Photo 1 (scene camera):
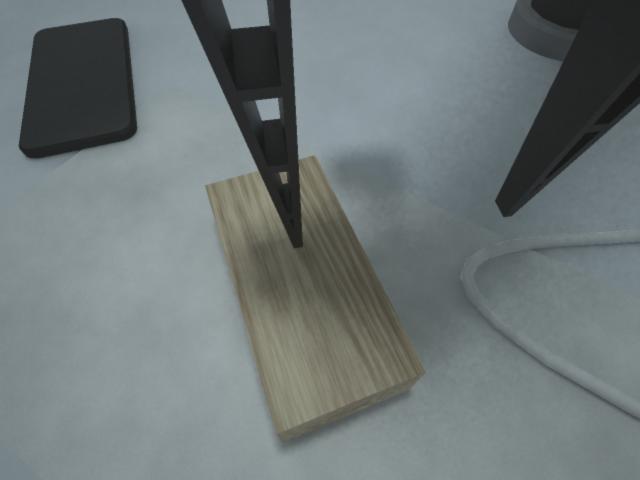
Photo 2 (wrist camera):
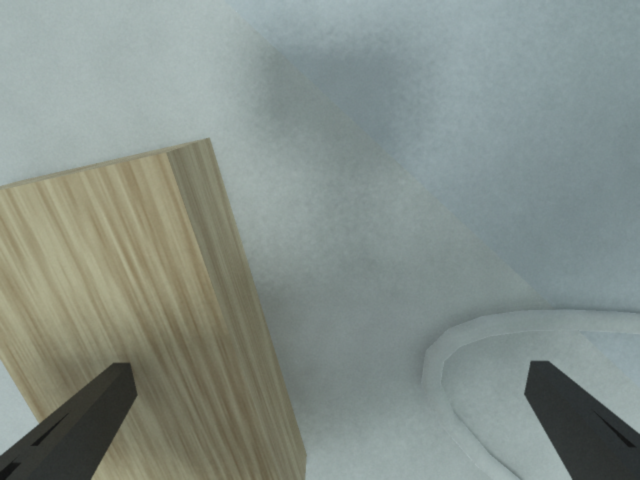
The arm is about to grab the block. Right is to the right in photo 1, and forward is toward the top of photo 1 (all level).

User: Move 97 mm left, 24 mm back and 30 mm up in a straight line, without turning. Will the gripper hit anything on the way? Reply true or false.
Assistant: false
